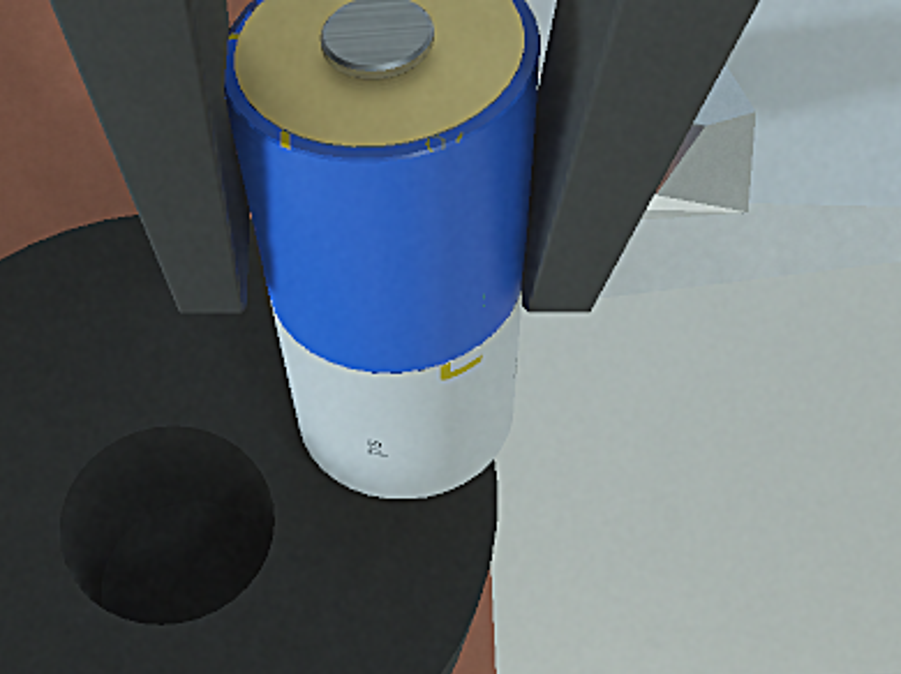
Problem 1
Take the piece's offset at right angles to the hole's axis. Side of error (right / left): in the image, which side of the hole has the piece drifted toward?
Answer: Right
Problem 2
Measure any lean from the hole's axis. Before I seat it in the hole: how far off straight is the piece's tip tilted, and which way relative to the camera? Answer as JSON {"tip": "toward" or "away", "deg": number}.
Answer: {"tip": "toward", "deg": 8.3}
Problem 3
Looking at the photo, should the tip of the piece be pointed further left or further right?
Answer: It should be pointed further left.
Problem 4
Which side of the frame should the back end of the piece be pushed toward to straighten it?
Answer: Right
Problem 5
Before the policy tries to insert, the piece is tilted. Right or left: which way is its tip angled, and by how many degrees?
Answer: Right, 4.2 degrees
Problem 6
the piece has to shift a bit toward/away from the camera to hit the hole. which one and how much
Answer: toward, 7.2 mm
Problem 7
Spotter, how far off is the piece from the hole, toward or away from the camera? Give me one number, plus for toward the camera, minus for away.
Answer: -7.2 mm
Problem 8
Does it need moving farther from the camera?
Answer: No.
